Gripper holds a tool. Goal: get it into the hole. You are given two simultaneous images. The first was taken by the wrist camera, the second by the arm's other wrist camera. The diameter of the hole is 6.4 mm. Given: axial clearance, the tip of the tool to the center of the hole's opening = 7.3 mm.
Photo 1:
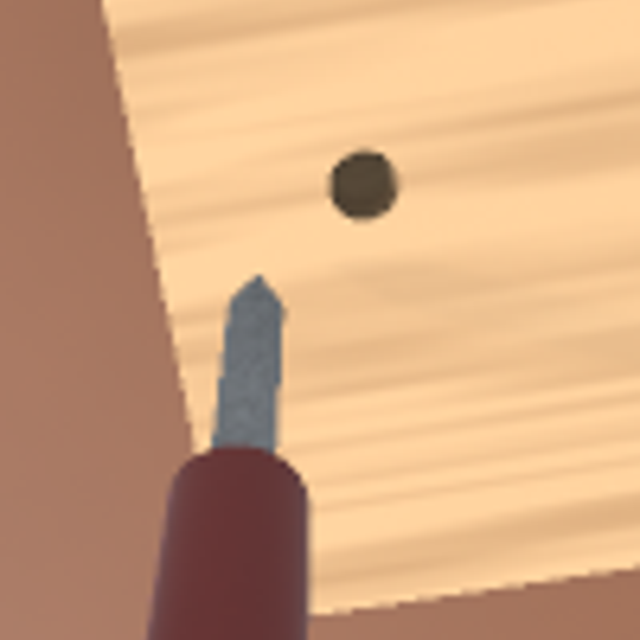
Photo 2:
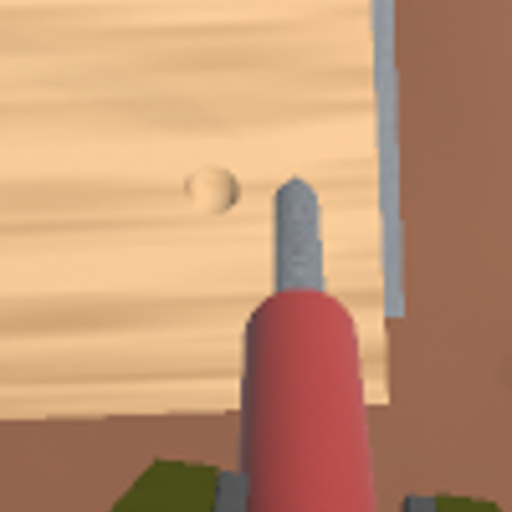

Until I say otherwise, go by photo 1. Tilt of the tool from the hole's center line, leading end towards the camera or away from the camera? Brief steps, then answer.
If it were straight, the tool would be seen about 20° from end-on
It's seen about 23° from end-on
Its tail end leans 23 - 20 = 3° away from the camera, so its leading end points towards the camera
Final answer: towards

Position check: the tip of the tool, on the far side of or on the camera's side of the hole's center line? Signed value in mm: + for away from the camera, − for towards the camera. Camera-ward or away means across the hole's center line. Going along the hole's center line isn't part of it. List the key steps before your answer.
Photo 1: leading end at (258,278), hole at (364,186)
Photo 2: leading end at (295,178), hole at (212,190)
Let g be the gap along the axis, d the offset away from photo 1's camera, and s the offset to the right in photo 1
s ≈ -10.2 mm
In photo 1 it looks 5.6 mm out along the axis: 0.29 g + 0.95 d + 0.11 s = 5.6
In photo 2 it looks -3.4 mm out along the axis: 0.43 g - 0.87 d + 0.23 s = -3.4
Solving: g = 7.3 mm, d = 4.8 mm
Final answer: 4.8

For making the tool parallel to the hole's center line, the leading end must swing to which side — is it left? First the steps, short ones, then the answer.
Leading end at (258,278)
50 mm back along its center line: (230,602)
If it were straight, that would be at (264,558)
The difference has a component of 40.4 px left
At about 16.16 px/mm, that's 40.4 / 16.16 = 2.5 mm
Its tail end leans asin(2.5 / 50) = 3° that way, so its leading end points right
Final answer: yes

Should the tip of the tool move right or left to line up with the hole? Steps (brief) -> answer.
Leading end at (258,278), hole at (364,186)
Gap along the axis ≈ 7.3 mm
Pushed straight in, it lands at (257,251)
Its miss has a component of 113.3 px left
Scale that way ≈ 11.08 px/mm
Offset = 113.3 / 11.08 = 10.2 mm
Final answer: right
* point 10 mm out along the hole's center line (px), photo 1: (372,221)
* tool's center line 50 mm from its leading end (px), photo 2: (302,407)
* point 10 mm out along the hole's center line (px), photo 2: (204,228)
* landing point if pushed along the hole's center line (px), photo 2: (297,152)
